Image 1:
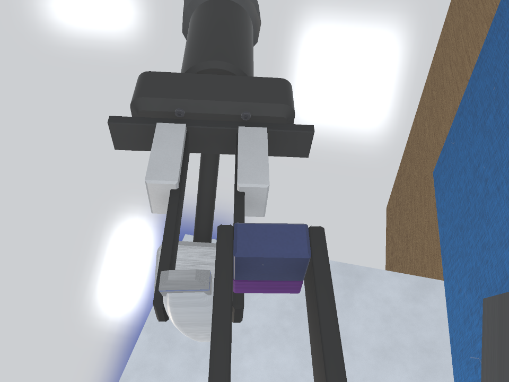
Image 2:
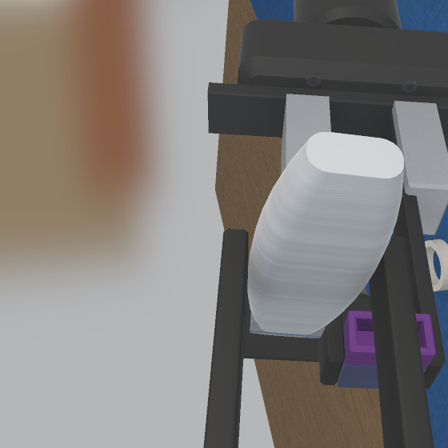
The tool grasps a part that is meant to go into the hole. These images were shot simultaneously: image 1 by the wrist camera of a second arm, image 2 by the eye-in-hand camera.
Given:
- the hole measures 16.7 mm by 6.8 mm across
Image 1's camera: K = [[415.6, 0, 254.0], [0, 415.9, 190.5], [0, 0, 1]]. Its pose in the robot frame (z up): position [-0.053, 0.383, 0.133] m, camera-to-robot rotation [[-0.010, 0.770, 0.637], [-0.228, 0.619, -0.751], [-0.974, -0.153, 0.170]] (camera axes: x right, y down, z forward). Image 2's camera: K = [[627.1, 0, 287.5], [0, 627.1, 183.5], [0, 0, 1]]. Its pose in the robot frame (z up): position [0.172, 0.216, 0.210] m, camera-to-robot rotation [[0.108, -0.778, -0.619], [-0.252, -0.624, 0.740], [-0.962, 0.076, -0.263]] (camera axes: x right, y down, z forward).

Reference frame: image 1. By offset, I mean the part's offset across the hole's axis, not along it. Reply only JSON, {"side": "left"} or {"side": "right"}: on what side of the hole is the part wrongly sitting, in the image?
{"side": "left"}
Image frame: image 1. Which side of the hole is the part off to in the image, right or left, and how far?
Left, 27 mm
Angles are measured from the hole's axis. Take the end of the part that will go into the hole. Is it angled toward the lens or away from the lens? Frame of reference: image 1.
Toward the lens
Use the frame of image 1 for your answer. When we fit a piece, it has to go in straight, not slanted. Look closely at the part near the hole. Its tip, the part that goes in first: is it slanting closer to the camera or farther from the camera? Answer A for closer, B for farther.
A
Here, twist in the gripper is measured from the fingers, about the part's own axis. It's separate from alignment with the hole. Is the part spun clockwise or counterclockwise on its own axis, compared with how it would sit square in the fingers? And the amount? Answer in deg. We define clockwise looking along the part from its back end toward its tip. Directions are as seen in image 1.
0°
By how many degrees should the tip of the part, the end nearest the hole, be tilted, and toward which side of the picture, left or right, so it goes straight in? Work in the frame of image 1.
5° to the right
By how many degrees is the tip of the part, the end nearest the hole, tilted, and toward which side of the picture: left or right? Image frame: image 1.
5° to the left
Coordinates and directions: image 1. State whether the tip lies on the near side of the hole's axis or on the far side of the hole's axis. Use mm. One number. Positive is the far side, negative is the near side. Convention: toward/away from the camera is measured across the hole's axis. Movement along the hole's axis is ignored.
3
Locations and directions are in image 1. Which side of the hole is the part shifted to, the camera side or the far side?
The far side, 3 mm.
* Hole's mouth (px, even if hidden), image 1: [266, 277]
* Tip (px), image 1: [182, 274]
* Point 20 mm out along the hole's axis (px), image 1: [262, 302]
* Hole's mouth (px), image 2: [391, 331]
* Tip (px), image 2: [282, 329]
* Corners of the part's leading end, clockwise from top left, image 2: [264, 321], [300, 324], [300, 337], [264, 334]
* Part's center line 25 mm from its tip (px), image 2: [301, 284]
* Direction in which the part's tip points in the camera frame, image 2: [-0.16, 0.56, 0.81]
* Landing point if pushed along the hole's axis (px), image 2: [282, 330]
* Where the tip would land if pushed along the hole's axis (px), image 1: [181, 273]
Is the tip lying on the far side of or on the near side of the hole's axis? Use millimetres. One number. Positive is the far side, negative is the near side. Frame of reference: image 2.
-9
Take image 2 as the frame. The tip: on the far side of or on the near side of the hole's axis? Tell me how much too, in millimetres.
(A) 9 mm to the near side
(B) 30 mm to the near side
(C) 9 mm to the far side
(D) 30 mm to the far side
A
